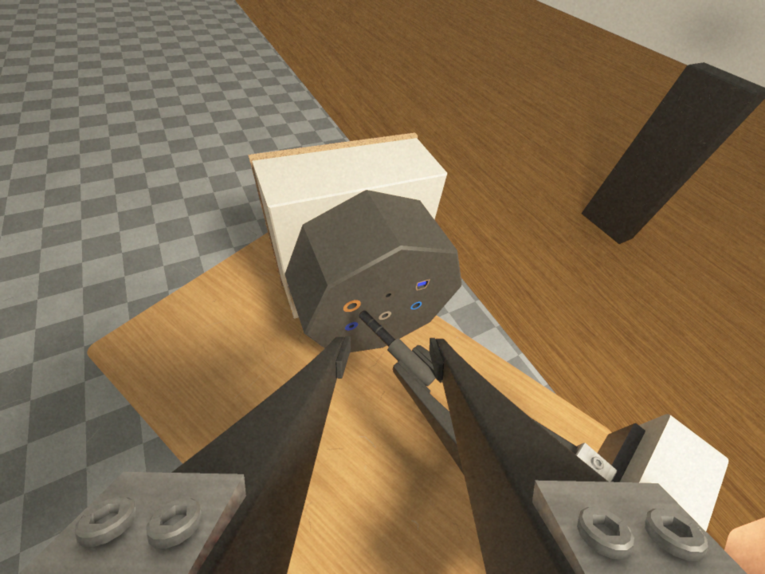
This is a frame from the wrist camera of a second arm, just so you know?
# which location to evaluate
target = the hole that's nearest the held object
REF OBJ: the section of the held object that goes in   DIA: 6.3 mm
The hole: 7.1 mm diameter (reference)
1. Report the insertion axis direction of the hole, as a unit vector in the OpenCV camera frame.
[-0.40, -0.76, 0.52]
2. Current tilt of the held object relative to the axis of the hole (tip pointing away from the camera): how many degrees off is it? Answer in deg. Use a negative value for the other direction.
-4.8
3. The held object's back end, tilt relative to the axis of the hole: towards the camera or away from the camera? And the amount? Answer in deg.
away, 4.8°
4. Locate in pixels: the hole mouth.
(352, 306)
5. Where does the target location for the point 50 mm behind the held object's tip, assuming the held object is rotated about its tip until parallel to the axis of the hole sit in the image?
(393, 382)
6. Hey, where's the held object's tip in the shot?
(361, 313)
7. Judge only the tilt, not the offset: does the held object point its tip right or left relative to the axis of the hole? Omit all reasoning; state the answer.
left
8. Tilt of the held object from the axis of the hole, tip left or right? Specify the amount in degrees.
left, 18.9°
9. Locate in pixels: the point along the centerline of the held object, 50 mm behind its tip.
(416, 367)
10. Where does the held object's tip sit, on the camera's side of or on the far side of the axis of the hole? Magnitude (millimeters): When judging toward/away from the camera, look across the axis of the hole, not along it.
camera's side, 1 mm
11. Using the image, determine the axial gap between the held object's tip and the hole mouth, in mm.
8 mm
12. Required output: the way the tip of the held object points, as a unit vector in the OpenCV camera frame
[-0.68, -0.62, 0.39]
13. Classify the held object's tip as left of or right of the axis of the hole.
right
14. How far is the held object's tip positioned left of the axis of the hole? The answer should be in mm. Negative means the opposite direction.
-4
